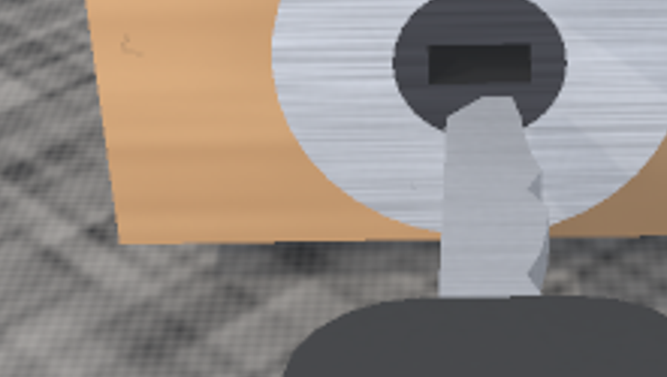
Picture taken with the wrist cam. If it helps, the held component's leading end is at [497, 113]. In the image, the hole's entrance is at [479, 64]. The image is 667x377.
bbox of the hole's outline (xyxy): [427, 43, 531, 84]
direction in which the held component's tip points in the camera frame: [-0.01, -0.43, 0.90]
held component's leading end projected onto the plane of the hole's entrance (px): [496, 64]
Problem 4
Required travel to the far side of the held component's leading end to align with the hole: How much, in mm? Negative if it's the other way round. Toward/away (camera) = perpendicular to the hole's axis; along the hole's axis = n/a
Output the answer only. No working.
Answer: -0.1
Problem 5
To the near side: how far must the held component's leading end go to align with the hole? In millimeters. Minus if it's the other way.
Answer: 0.1
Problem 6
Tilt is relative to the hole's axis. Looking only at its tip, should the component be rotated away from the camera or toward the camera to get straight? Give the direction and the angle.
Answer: Toward the camera, 2°
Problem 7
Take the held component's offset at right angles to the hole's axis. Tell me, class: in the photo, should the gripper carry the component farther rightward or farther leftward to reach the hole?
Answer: It should carry it farther leftward.
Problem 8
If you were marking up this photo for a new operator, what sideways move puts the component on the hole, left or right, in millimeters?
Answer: Left, 1.3 mm
